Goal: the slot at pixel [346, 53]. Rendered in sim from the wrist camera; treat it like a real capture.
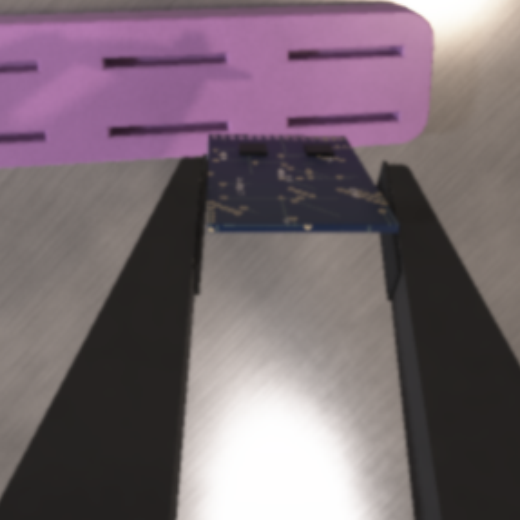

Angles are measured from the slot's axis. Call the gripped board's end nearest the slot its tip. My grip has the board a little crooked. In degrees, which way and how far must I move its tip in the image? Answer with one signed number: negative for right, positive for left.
4°
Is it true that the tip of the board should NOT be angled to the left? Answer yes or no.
no
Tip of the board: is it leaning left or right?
Right.
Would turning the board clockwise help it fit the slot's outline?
No.
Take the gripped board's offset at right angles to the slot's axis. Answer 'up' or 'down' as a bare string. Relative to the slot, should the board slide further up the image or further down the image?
up
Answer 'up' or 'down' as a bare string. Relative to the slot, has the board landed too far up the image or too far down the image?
down
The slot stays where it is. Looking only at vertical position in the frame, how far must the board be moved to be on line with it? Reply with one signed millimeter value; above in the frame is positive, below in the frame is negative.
+9.0 mm
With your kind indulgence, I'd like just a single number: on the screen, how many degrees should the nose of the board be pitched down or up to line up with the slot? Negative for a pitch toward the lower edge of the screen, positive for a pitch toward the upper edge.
+5°
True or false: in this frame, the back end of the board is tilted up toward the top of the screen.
True
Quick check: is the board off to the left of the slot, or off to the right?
It's off to the left.
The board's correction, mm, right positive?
25.1 mm
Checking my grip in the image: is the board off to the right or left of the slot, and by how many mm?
Left, 25.1 mm
